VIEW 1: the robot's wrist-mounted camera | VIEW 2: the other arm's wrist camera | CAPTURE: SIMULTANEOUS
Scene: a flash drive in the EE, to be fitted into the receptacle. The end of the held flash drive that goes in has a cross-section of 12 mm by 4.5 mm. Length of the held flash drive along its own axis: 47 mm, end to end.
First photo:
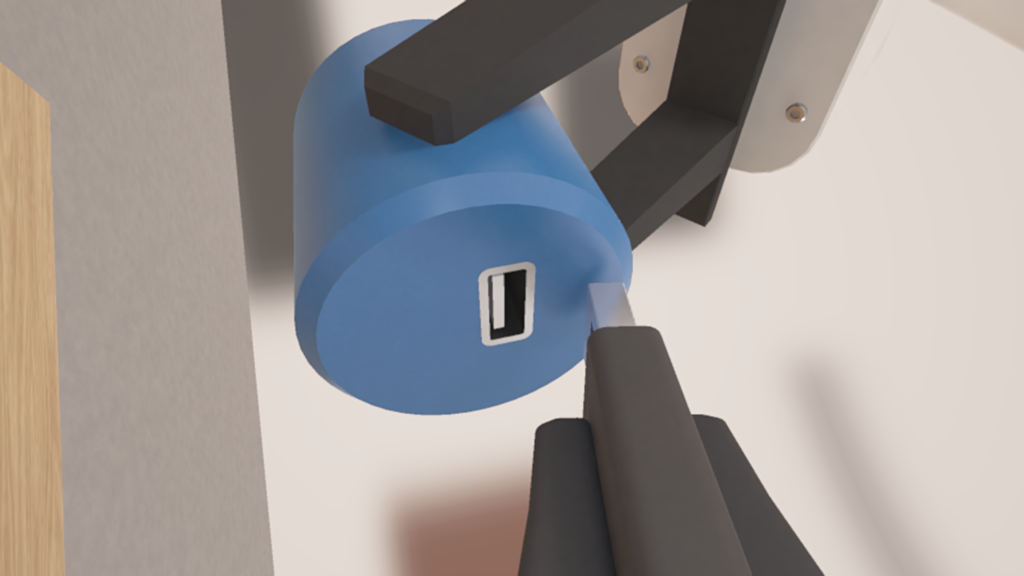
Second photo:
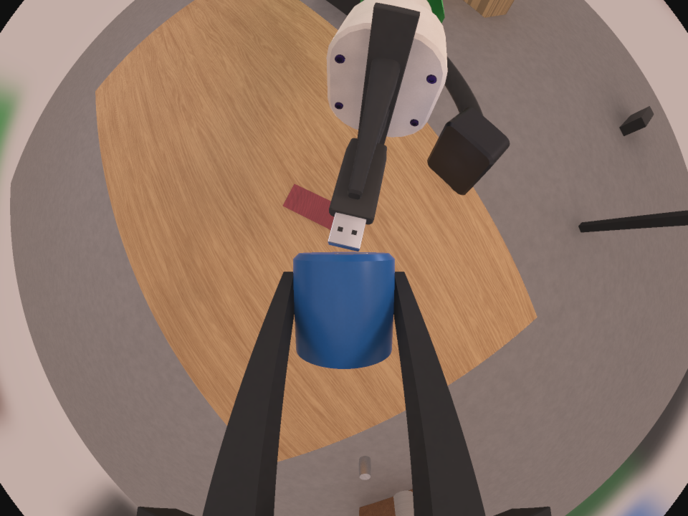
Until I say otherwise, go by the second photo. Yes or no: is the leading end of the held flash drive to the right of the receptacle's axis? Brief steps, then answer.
Tip at (343, 246), receptacle at (351, 253)
Gap along the axis ≈ 2.7 mm
Pushed straight in, it lands at (343, 254)
Its miss has a component of 8.0 px to the left
Scale that way ≈ 2.54 px/mm
Offset = 8.0 / 2.54 = 3.1 mm
So: no
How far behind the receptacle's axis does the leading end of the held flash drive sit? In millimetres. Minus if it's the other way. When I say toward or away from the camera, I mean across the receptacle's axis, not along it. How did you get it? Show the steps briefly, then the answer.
The second photo: tip at (343, 246), receptacle at (351, 253)
The first photo: tip at (602, 320), receptacle at (507, 306)
Let g be the gap along the axis, d the offset away from the second photo's camera, and s the offset to the right in the second photo
s ≈ -3.1 mm
In the second photo it looks 2.4 mm out along the axis: 1.0 g + 0.03 d = 2.4
In the first photo it looks 11.0 mm across the axis (right is positive): -0.97 d + 0.23 s = 11.0
Solving: g = 2.8 mm, d = -12.1 mm
So: -12.1
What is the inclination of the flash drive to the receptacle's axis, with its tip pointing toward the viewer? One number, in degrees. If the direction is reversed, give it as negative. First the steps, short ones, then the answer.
If it were straight, the flash drive would be seen about 90° from end-on
It's seen about 104° from end-on
Its tail end leans 104 - 90 = 14° away from the viewer, so its tip points toward the viewer
So: 14
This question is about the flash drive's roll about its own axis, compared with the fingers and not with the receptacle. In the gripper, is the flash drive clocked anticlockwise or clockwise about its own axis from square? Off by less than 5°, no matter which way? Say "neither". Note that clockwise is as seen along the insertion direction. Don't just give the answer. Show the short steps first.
Across its tip, its midline runs from (327, 243) to (359, 250)
Square in the fingers, that would run from (327, 243) to (359, 250)
So it's rolled about 0°
So: neither
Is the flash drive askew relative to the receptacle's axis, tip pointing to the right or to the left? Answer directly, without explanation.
left
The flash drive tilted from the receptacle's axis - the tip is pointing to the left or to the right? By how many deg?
left, 13°
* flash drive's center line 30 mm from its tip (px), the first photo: (654, 534)
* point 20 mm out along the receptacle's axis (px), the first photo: (558, 451)
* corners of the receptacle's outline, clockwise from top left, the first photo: (487, 275), (526, 267), (524, 333), (489, 340)
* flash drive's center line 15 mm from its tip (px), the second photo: (352, 210)
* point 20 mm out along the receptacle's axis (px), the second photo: (351, 205)
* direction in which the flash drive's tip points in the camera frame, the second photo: [-0.23, 0.95, -0.20]
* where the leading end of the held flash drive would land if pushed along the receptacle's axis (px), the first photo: (595, 305)
